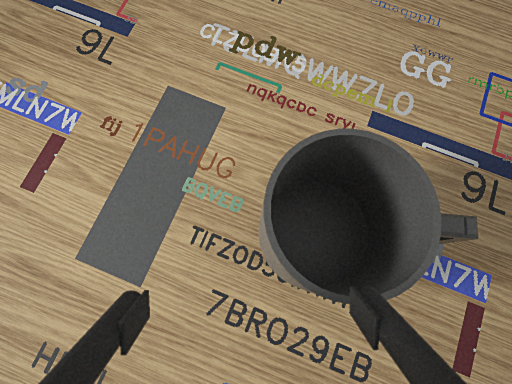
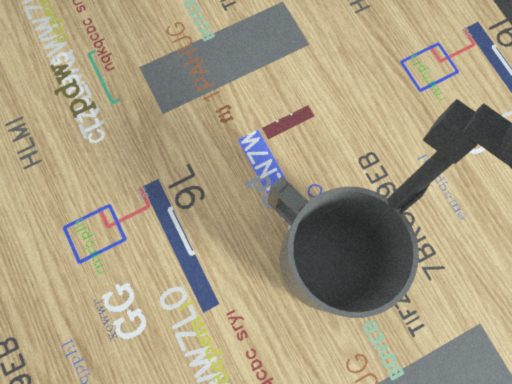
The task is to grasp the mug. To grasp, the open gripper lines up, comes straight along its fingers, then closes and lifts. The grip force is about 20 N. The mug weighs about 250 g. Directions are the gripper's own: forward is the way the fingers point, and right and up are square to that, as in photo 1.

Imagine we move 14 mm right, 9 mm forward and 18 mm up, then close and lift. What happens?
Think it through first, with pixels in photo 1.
Open fingertips: (187, 253) and (375, 250)
Their height above the table: 100 mm
Way in: clear.
Between the pads: nothing. They close 8 mm short of it.
Answer: The fingers miss it, and close on air.

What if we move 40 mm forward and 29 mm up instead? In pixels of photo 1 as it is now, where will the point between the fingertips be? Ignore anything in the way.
(249, 216)

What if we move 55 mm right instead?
(381, 299)
